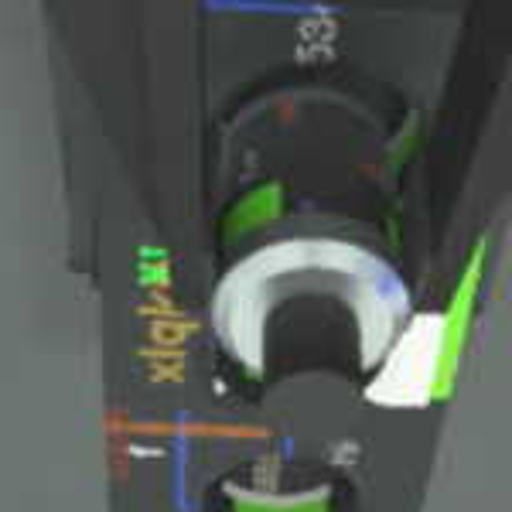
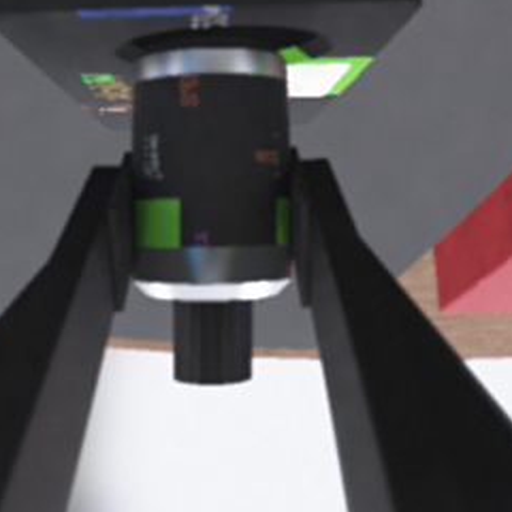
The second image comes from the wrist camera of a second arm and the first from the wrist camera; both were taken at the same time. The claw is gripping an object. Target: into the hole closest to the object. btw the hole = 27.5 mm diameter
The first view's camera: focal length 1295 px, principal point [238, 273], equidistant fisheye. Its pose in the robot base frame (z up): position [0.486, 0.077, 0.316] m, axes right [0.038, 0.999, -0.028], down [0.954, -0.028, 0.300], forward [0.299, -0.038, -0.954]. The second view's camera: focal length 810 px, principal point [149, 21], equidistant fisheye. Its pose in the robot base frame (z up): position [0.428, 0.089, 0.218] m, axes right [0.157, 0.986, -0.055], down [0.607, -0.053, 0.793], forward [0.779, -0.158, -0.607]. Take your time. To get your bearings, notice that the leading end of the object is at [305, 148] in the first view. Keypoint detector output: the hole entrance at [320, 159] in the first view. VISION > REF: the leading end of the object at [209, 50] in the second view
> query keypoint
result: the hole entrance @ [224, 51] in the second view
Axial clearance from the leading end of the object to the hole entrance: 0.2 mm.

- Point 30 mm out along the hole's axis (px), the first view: [330, 315]
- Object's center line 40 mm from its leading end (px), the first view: [312, 368]
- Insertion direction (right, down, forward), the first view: [0.01, -0.66, 0.75]
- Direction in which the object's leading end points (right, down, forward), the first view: [0.02, -0.66, 0.75]
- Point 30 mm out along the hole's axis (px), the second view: [229, 262]
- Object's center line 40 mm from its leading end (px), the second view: [212, 337]
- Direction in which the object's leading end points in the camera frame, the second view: [0.00, -0.97, 0.24]
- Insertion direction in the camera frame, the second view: [-0.01, -0.97, 0.24]
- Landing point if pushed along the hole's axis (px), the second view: [209, 49]
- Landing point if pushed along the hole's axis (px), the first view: [305, 147]

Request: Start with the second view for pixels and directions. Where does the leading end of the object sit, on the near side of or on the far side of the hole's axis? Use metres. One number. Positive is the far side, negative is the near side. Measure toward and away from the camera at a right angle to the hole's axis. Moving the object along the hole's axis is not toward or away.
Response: -0.0017

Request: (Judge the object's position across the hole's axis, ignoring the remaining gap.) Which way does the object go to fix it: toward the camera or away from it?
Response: Away from the camera, 1.7 mm.

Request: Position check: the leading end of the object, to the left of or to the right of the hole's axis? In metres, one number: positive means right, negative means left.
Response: -0.0021

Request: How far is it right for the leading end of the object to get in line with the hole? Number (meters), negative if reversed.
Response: 0.0021

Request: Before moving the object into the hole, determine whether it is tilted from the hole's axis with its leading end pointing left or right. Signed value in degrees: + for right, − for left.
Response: 1
